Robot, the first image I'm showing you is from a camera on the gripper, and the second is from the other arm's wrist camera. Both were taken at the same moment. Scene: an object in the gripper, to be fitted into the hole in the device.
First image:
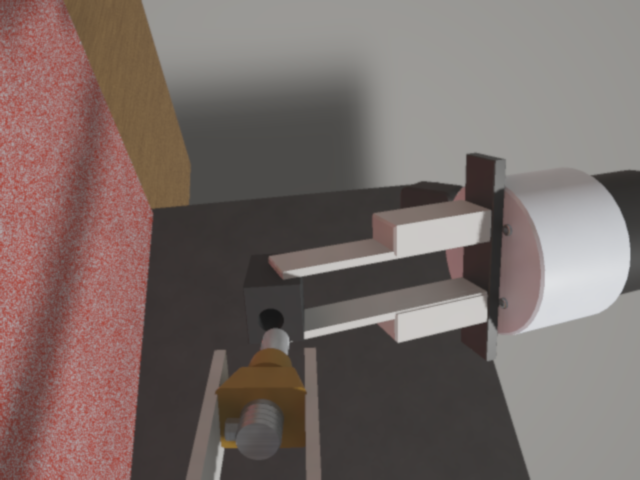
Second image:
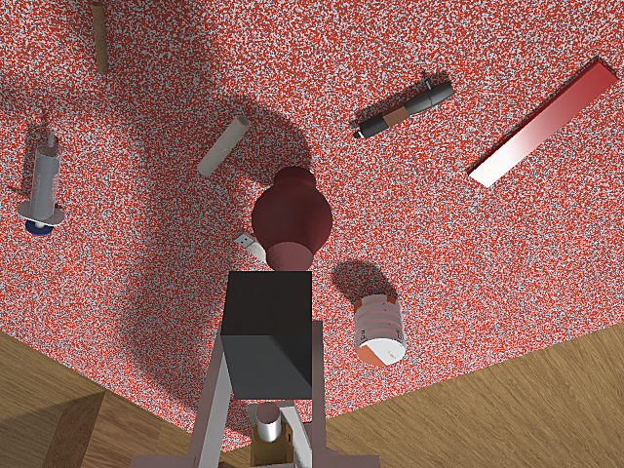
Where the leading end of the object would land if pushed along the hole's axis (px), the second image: (263, 374)
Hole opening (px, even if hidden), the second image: (282, 364)
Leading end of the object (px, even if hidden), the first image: (276, 340)
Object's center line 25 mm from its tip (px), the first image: (268, 380)
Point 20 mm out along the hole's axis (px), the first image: (267, 346)

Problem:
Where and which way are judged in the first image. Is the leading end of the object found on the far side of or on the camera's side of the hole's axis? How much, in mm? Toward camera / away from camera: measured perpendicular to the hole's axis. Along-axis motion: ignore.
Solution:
6.4 mm to the camera's side
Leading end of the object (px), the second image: (268, 412)
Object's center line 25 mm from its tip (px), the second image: (270, 439)
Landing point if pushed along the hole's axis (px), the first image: (279, 305)
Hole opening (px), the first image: (270, 320)
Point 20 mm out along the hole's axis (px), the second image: (284, 394)

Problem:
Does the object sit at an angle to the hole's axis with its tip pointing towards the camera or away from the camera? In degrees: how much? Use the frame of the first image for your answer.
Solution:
1° away
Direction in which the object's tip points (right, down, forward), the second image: [0.02, -0.66, -0.75]

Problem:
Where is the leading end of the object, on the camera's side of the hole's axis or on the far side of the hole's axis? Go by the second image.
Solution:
Camera's side

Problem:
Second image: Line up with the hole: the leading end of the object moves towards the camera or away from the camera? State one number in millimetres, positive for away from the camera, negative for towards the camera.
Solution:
2.7
